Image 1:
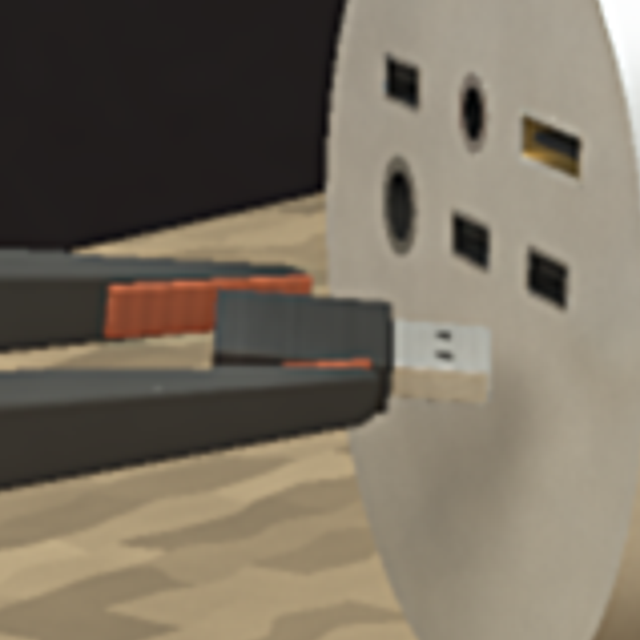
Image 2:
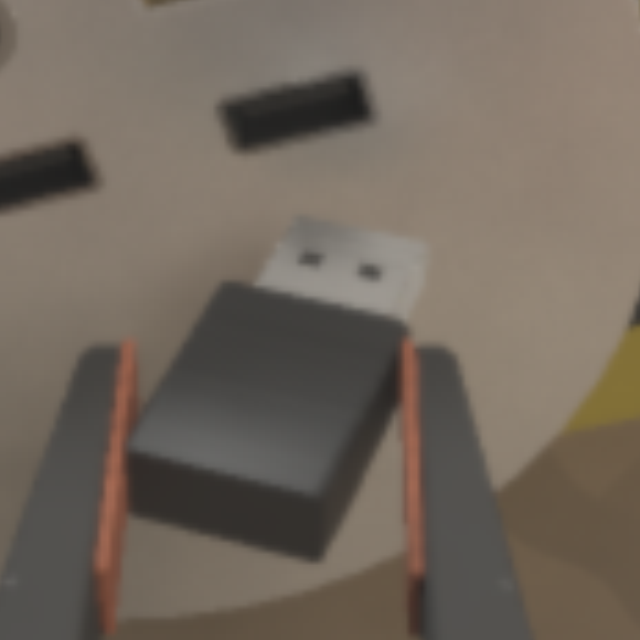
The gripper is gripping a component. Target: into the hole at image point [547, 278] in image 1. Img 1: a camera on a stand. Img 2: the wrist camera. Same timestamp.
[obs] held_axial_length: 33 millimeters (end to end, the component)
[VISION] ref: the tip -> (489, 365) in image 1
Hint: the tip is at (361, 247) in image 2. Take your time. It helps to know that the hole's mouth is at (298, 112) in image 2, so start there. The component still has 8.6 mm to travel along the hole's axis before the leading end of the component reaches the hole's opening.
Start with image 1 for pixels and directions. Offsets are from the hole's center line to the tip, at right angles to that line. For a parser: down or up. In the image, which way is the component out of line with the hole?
down
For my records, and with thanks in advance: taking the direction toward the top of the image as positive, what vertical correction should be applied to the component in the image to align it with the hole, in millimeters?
+10 mm
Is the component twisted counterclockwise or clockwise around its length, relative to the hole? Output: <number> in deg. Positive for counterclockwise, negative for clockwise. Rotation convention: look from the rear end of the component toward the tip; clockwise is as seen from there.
-16.1
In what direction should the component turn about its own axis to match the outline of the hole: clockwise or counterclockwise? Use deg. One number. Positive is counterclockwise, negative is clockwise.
+16.1
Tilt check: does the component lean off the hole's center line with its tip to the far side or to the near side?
near side
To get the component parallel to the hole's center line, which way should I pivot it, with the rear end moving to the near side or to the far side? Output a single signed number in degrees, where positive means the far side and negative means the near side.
-17.5
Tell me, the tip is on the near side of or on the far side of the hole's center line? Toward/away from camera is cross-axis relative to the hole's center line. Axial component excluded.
near side
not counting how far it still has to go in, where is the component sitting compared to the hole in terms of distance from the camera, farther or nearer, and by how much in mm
nearer, 1 mm
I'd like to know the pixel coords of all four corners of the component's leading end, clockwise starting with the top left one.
(490, 326), (492, 372), (488, 405), (486, 359)
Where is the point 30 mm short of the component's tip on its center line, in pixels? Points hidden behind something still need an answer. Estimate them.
(241, 346)
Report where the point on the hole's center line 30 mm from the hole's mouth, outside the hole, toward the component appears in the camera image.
(314, 291)
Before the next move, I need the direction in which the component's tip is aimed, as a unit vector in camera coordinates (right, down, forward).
[1.00, 0.08, 0.06]
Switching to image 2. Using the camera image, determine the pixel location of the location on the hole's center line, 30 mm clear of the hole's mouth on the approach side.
(291, 327)
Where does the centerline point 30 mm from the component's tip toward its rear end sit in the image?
(237, 476)
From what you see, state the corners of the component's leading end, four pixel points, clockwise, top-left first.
(296, 212), (428, 240), (426, 281), (297, 253)
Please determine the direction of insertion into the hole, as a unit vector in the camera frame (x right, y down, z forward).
[0.00, -0.66, 0.75]
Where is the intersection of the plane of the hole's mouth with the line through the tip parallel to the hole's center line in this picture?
(360, 190)
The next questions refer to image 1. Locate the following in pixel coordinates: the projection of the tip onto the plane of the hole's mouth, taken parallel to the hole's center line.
(555, 361)
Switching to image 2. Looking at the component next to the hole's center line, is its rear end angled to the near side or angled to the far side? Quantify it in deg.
far side, 1.4°
